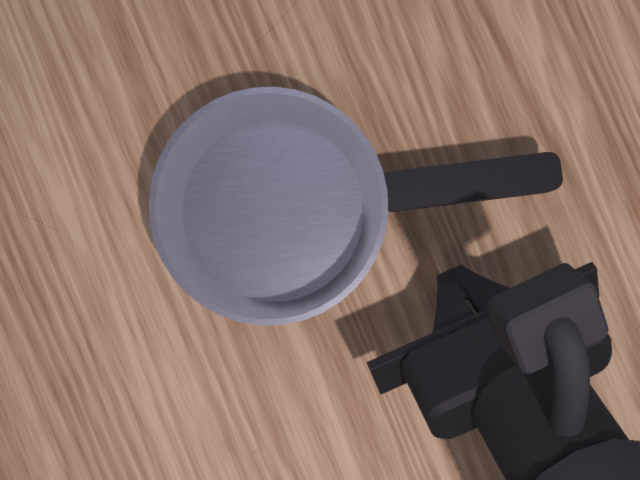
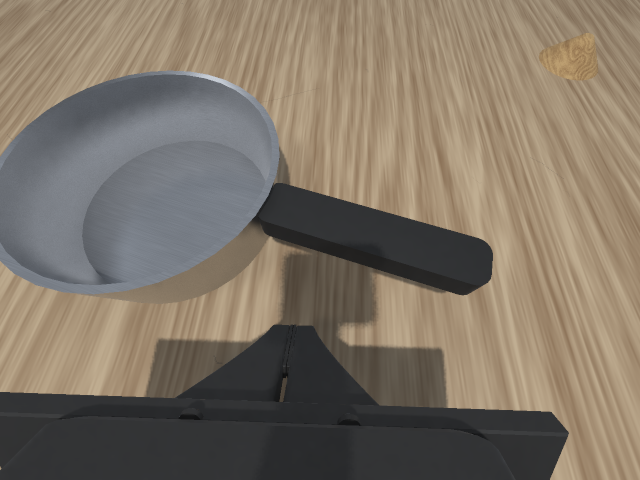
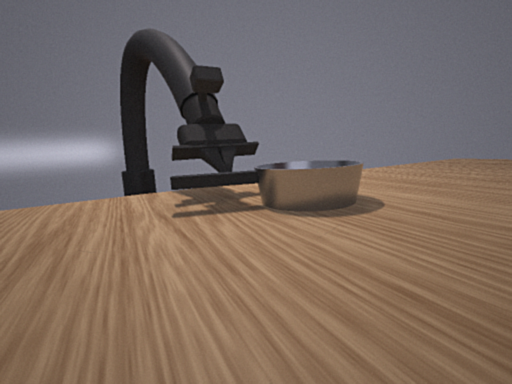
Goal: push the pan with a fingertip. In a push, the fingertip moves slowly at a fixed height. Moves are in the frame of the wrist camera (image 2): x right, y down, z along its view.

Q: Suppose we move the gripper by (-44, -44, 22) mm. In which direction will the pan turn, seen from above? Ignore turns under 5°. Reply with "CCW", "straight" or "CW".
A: straight

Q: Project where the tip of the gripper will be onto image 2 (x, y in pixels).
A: (202, 219)

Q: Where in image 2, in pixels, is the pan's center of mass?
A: (180, 198)

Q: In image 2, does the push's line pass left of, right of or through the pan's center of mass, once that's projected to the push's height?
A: Through it

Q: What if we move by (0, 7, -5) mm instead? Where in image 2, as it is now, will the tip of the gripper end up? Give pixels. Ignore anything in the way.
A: (292, 354)
